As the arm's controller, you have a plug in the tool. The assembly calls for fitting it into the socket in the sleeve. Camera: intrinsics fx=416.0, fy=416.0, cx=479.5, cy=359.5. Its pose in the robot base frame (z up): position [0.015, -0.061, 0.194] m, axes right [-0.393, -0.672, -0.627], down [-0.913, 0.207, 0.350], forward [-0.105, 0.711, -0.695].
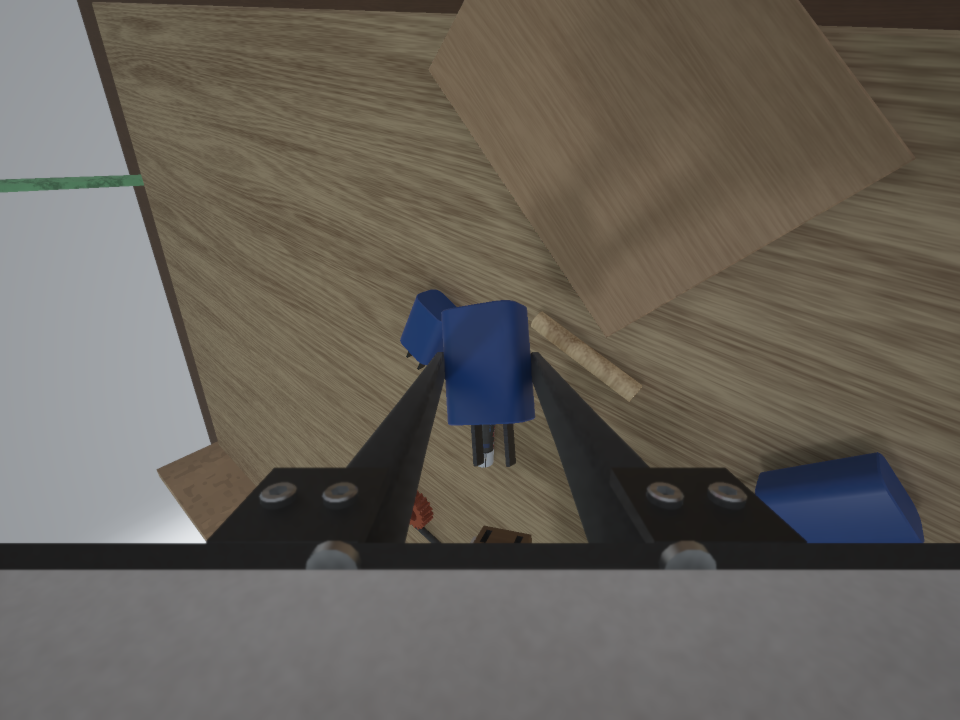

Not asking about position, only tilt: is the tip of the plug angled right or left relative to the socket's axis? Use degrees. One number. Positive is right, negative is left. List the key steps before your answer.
Tip at (494, 465)
50 mm back along its center line: (485, 329)
If it were straight, that would be at (481, 330)
The difference has a component of 4.7 px right
At about 2.85 px/mm, that's 4.7 / 2.85 = 1.6 mm
Its back end leans asin(1.6 / 50) = 2° that way, so its tip points left
Answer: -2
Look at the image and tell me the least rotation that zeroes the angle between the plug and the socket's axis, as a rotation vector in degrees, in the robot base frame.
[-6, -15, -11]
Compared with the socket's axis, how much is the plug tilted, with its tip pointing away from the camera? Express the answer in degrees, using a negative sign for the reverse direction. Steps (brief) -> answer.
If it were straight, the plug would be seen about 61° from end-on
It's seen about 80° from end-on
Its back end leans 80 - 61 = 19° away from the camera, so its tip points toward the camera
Answer: -19
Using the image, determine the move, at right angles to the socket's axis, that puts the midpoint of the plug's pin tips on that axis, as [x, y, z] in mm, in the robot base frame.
[0.0, -0.2, 0.6]
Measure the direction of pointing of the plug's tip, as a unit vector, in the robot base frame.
[-0.93, 0.11, 0.36]
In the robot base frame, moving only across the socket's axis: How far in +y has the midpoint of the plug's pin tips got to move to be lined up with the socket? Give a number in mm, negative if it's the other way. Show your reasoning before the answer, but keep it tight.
Move right ≈ -0.3 mm, along [-0.30, -0.70, -0.65]
Move away from the camera ≈ -0.5 mm, along [0.14, 0.64, -0.75]
y: -0.3 × -0.7 + -0.5 × 0.64 = -0.1 mm
Answer: -0.1
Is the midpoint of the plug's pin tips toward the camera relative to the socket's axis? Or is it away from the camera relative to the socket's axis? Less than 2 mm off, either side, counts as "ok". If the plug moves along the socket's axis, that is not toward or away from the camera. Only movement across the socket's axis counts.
ok
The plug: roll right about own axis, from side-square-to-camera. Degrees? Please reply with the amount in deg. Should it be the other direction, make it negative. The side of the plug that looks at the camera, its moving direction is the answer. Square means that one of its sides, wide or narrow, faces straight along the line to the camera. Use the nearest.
-24
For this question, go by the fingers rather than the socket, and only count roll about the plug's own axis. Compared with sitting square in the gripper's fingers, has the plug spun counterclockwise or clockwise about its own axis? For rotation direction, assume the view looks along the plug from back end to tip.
Clockwise
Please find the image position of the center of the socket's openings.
(501, 539)
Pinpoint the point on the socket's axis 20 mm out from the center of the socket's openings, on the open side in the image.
(496, 493)
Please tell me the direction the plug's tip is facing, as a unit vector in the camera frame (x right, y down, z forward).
[0.07, 0.99, -0.08]
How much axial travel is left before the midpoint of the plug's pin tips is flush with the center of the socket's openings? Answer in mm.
31.1 mm
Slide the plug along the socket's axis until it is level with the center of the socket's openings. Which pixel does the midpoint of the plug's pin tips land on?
(502, 538)
